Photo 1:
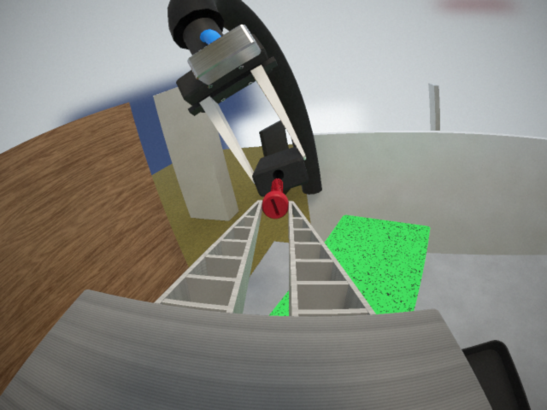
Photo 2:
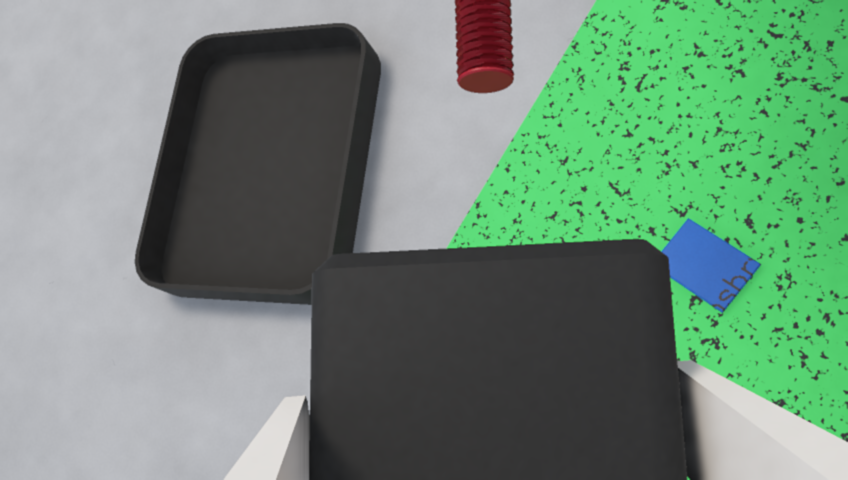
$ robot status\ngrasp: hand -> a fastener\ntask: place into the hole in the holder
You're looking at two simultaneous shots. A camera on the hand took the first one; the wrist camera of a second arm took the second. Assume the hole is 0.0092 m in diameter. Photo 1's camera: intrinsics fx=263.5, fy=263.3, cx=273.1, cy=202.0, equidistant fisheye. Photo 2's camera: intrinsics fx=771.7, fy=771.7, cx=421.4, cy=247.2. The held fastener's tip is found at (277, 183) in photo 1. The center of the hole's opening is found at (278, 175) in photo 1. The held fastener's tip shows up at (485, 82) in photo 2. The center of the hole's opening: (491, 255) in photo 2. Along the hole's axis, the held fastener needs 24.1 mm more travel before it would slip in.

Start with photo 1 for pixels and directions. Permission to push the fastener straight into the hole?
Yes. It's lined up and straight, so slide it straight in.
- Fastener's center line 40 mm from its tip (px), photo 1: (275, 203)
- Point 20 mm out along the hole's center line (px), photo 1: (277, 182)
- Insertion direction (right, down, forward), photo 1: [0.04, -0.36, 0.93]
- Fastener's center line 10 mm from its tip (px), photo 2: (483, 15)
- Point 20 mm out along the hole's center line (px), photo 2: (486, 110)
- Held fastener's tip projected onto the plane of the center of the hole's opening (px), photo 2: (491, 255)
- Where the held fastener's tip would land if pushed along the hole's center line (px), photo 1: (278, 175)
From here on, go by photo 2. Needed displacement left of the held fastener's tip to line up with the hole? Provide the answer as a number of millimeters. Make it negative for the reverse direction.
0.0
